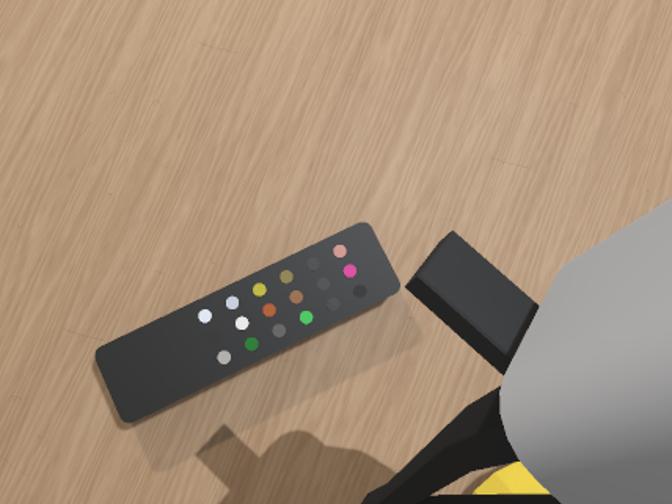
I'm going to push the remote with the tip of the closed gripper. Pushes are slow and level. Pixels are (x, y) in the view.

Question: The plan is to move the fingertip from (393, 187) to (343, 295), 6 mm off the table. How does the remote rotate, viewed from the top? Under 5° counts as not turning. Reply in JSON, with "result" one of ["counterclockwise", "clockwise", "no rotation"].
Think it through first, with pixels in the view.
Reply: In the view, it goes mostly down.
The center of mass is at (249, 320).
The push's line passes right of the center of mass.
Pushing down, right of the center of mass, turns it clockwise.
Answer: {"result": "clockwise"}
